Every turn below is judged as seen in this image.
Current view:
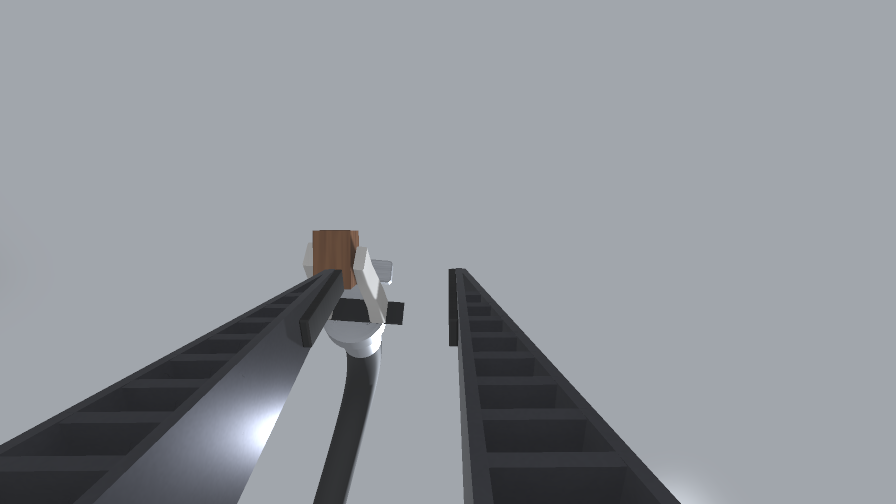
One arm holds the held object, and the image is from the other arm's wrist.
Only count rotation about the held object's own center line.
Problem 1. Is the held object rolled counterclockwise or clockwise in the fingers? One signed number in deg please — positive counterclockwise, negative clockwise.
+5
